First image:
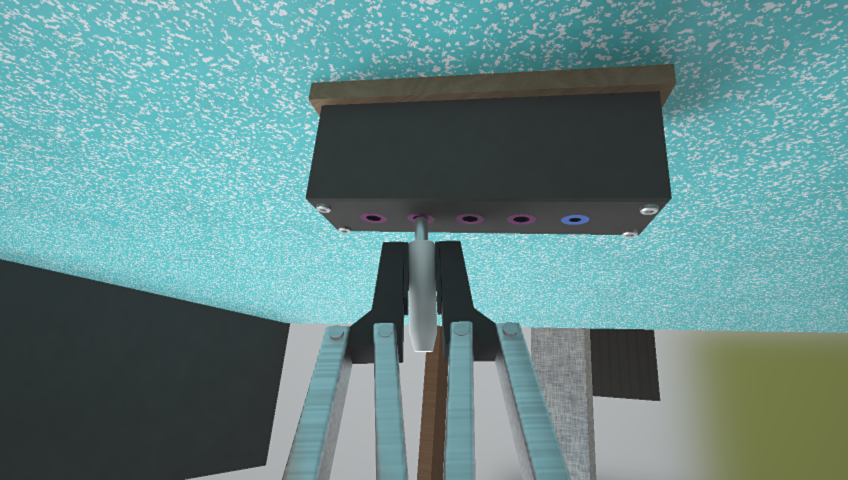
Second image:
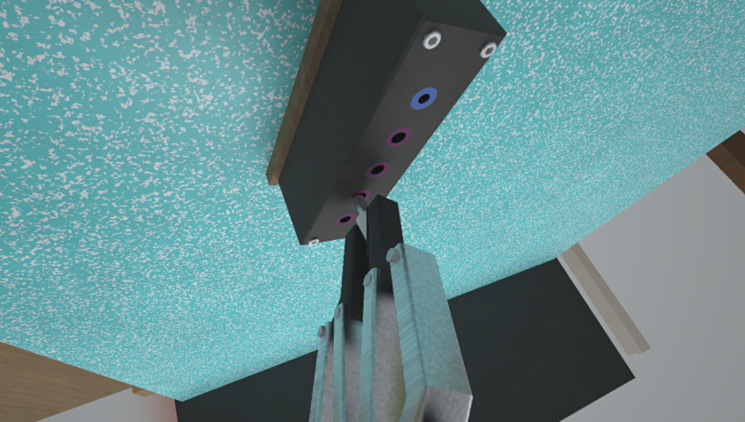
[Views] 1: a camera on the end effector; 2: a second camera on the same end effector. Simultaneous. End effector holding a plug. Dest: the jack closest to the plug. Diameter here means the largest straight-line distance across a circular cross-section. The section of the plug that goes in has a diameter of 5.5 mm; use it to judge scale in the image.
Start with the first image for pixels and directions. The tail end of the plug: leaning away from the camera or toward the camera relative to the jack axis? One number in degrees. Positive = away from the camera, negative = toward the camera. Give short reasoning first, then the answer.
If it were straight, the plug would be seen about 69° from end-on
It's seen about 68° from end-on
Its tail end leans 69 - 68 = 1° toward the camera, so its tip points away from the camera
Answer: -1
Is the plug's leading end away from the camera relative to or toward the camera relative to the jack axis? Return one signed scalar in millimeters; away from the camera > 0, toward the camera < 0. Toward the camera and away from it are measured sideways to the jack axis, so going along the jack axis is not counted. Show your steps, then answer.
The first image: tip at (421, 217), jack at (420, 218)
The second image: tip at (356, 197), jack at (360, 196)
Let g be the gap along the axis, d the offset away from the first image's camera, and s the offset to the right in the first image
s ≈ 0.1 mm
In the first image it looks -0.4 mm out along the axis: 0.93 g + 0.36 d = -0.4
In the second image it looks -1.6 mm across the axis (right is positive): 0.68 d + 0.73 s = -1.6
Solving: g = 0.5 mm, d = -2.5 mm
Answer: -2.5
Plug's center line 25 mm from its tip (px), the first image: (422, 279)
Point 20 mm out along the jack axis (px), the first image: (416, 266)
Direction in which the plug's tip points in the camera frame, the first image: [-0.02, -0.95, 0.32]
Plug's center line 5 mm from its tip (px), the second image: (361, 205)
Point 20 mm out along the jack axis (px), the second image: (376, 233)
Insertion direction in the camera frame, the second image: [-0.38, -0.83, 0.42]
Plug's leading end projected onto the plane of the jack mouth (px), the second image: (356, 196)
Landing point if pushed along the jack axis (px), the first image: (421, 216)
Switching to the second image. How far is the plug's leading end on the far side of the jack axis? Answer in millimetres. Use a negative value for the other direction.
-1.8
